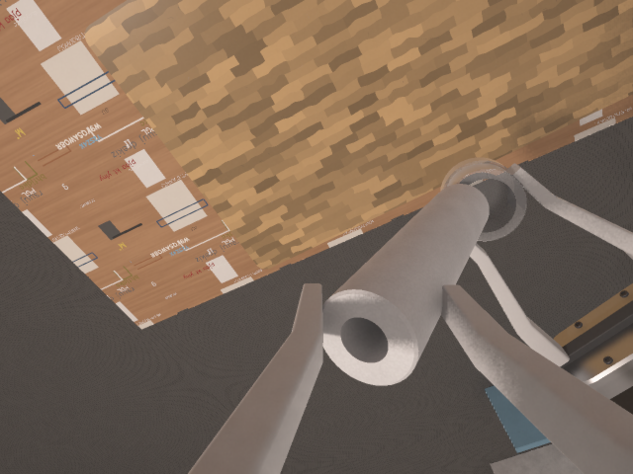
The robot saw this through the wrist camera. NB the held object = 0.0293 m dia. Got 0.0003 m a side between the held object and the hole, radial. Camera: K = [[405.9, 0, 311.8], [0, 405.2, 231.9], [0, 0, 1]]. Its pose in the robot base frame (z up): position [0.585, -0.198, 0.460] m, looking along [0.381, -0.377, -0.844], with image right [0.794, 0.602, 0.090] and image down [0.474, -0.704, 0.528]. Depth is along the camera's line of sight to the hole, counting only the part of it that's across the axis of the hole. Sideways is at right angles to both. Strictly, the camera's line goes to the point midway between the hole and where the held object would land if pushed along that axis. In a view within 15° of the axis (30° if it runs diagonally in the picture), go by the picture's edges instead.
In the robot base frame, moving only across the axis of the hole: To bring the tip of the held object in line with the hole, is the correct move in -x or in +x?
+x
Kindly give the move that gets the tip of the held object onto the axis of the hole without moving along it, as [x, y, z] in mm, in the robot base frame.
[8.5, 10.0, 3.7]
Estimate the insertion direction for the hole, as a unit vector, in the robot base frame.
[0.40, 0.00, -0.92]
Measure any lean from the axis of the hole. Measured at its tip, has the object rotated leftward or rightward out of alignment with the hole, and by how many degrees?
Rightward, 15°
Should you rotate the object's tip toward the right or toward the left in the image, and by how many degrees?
Toward the left, 15°
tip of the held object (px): (460, 210)
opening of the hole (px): (486, 206)
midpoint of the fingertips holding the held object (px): (381, 298)
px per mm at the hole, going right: 2.0
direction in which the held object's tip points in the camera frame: [0.49, -0.31, 0.82]
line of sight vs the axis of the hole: 16°
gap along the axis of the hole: 4.1 mm
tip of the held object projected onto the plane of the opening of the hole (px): (459, 208)
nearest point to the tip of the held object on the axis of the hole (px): (487, 207)
